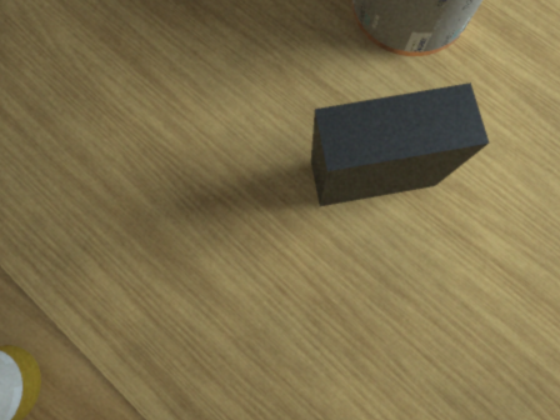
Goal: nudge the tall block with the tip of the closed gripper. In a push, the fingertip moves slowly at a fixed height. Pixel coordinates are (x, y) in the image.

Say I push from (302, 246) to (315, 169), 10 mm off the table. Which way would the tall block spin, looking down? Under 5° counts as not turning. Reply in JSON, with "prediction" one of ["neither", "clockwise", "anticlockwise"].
{"prediction": "clockwise"}
